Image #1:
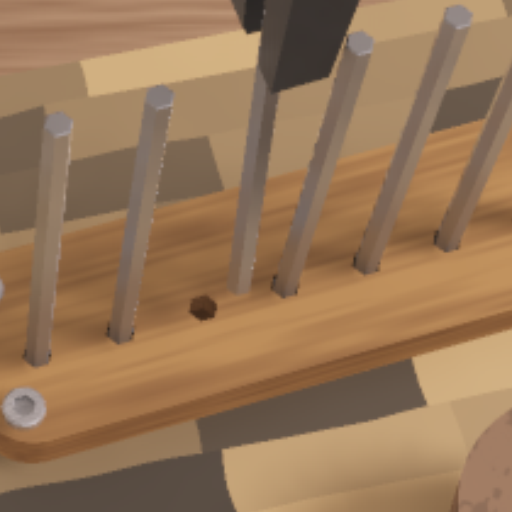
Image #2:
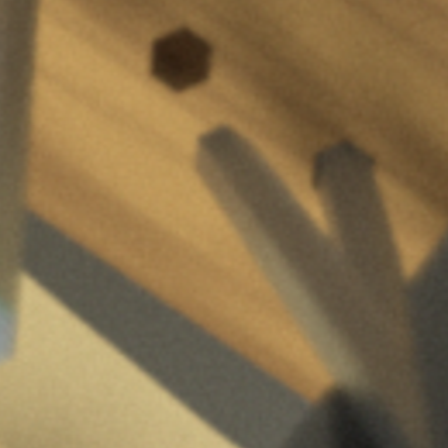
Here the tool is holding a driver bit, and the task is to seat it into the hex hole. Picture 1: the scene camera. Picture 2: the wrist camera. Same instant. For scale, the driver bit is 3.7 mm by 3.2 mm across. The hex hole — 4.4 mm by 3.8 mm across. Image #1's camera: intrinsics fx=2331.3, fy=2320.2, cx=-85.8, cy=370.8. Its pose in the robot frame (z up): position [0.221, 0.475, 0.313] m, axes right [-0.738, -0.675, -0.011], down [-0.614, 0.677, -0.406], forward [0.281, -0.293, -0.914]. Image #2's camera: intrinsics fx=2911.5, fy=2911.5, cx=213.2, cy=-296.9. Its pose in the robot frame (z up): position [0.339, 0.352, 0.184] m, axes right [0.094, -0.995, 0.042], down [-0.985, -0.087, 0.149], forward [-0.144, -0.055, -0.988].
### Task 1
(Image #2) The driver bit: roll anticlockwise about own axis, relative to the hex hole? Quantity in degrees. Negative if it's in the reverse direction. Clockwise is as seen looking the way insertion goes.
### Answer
0

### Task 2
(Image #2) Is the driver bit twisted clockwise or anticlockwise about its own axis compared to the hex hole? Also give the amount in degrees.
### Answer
0 deg

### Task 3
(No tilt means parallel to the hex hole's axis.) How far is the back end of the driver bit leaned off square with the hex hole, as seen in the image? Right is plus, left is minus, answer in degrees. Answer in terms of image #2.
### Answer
6°

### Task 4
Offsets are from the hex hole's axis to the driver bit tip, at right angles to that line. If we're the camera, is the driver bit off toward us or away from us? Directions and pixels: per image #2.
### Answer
away from us

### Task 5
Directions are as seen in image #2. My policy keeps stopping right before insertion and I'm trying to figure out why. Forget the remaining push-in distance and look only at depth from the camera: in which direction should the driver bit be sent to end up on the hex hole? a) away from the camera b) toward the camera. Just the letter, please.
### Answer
b

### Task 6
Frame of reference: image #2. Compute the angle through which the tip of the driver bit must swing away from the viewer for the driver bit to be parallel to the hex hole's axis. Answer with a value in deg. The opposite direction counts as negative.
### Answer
-5

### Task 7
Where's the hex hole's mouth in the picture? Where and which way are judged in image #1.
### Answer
[203, 308]

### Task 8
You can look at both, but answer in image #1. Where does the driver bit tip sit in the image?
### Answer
[238, 286]

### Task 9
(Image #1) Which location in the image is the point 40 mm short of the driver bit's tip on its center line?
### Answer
[263, 109]

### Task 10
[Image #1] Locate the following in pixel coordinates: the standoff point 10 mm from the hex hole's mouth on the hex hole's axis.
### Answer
[210, 277]

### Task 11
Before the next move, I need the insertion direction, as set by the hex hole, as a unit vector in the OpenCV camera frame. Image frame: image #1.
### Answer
[0.01, 0.41, 0.91]

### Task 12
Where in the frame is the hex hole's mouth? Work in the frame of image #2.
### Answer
[181, 60]

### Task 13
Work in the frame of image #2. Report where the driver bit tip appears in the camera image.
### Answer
[221, 153]

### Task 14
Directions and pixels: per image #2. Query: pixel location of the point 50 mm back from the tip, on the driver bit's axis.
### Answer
[386, 379]

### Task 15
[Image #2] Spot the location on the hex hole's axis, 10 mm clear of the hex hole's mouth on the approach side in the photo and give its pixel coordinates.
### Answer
[186, 105]

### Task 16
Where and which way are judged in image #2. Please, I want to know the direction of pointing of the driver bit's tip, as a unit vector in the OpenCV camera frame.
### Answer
[-0.14, -0.04, 0.99]

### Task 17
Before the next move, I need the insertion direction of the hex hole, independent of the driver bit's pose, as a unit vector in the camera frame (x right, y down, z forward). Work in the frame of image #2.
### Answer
[-0.04, -0.15, 0.99]

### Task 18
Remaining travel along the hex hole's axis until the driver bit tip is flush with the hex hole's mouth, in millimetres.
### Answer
8.1 mm

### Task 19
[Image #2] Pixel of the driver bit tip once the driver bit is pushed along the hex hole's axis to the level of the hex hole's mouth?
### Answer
[216, 114]

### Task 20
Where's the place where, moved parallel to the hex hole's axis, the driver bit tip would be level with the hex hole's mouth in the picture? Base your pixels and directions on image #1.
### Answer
[232, 310]
